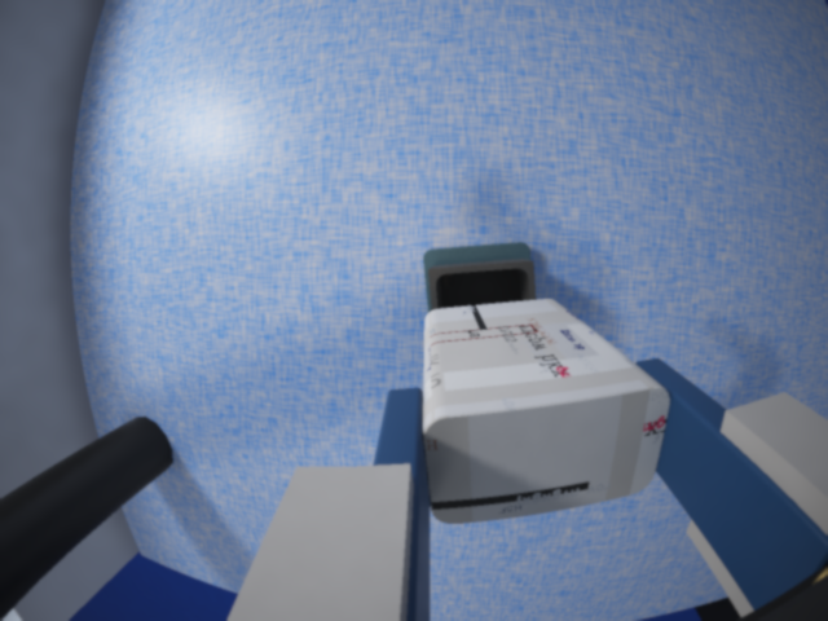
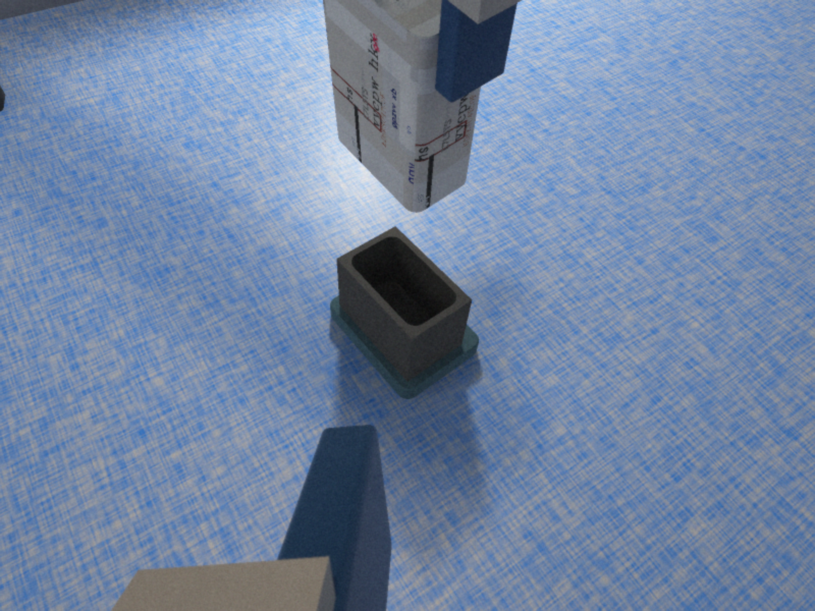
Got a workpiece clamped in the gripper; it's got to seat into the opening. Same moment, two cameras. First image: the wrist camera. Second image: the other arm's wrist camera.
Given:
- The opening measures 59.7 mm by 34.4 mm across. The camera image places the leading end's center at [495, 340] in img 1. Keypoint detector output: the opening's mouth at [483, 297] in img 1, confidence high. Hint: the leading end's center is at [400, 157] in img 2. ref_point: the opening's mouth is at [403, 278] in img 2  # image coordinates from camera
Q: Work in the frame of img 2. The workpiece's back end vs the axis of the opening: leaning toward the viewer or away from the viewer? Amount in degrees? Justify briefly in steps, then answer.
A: If it were straight, the workpiece would be seen about 49° from end-on
It's seen about 42° from end-on
Its back end leans 49 - 42 = 7° toward the viewer, so its leading end points away from the viewer
Answer: Toward, 7°
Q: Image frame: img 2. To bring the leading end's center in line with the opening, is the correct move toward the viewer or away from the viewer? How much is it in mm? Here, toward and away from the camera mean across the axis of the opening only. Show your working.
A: Leading end at [400, 157], opening at [403, 278]
Gap along the axis ≈ 89.7 mm
Pushed straight in, it lands at [394, 283]
Its miss has a component of 5.6 px toward the viewer
Scale that way ≈ 1.42 px/mm
Offset = 5.6 / 1.42 = 3.9 mm
Answer: Away, 3.9 mm
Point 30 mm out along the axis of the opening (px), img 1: [486, 304]
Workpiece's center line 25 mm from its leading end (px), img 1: [506, 363]
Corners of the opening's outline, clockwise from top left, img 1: [434, 274], [528, 267], [531, 320], [439, 327]
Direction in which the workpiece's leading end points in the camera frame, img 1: [0.03, -0.26, 0.97]
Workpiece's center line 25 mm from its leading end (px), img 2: [401, 114]
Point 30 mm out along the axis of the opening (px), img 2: [405, 242]
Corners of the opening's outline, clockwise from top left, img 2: [346, 259], [394, 232], [461, 298], [413, 330]
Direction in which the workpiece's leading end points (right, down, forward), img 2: [-0.02, 0.48, 0.88]
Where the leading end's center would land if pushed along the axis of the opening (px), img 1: [484, 307]
